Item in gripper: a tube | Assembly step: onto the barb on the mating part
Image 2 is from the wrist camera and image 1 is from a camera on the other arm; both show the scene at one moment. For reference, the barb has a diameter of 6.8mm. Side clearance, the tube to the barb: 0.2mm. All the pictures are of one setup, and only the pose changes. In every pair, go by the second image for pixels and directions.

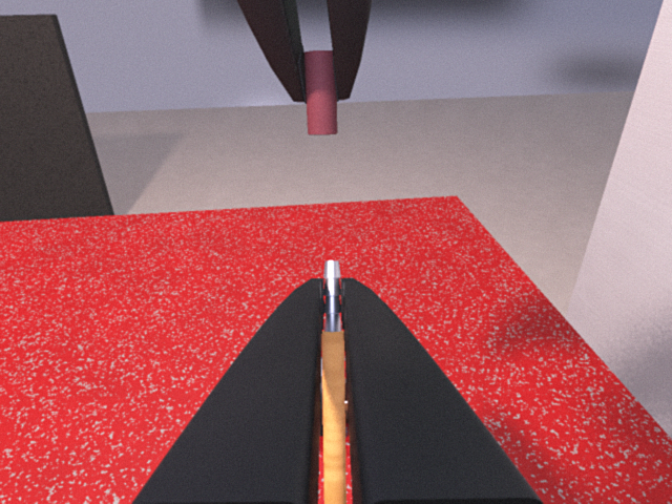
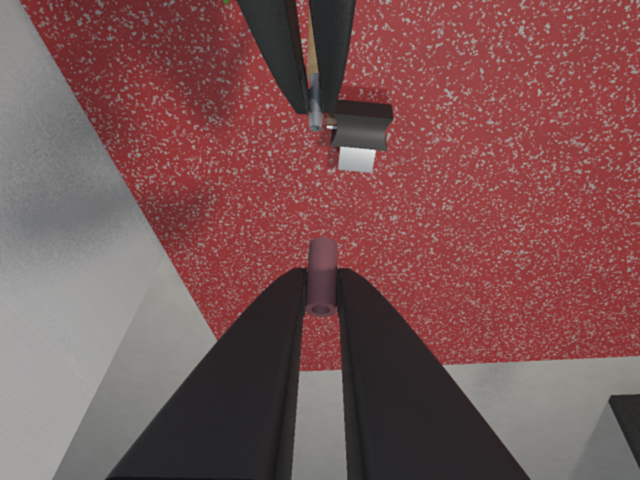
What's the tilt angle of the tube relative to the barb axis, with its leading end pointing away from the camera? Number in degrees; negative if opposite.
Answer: 18
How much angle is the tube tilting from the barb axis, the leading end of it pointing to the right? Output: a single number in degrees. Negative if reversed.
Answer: 2
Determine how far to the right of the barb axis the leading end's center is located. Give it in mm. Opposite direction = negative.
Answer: 4.1
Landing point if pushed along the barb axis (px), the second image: [324, 138]

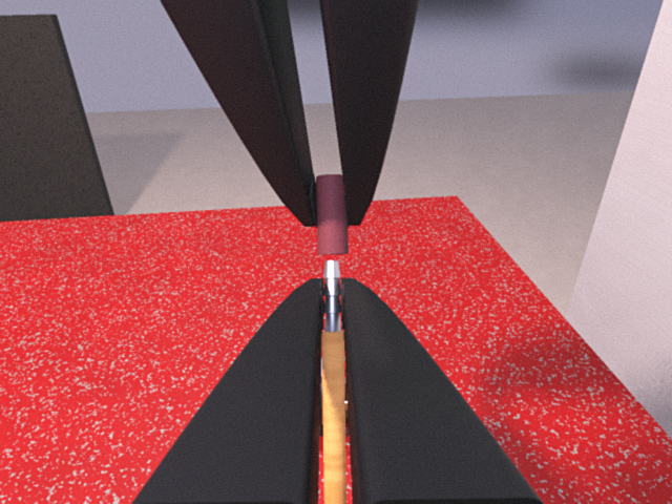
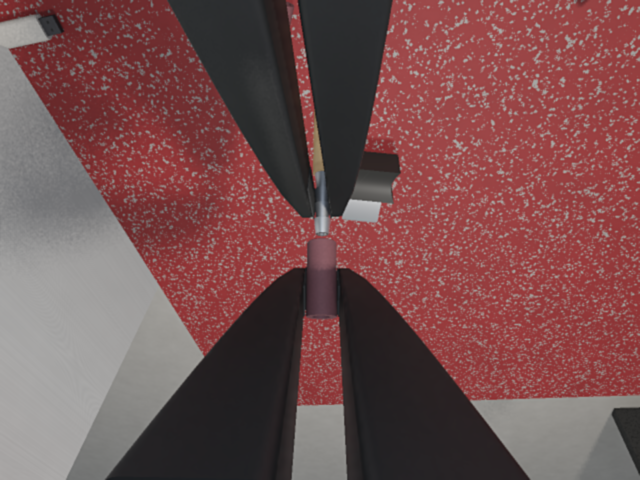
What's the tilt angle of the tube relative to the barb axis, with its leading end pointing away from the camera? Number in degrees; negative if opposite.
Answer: 1
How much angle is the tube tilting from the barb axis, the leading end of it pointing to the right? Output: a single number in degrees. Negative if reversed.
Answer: 0
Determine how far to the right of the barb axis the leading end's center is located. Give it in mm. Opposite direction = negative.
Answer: -0.1
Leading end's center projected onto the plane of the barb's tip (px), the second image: [321, 236]
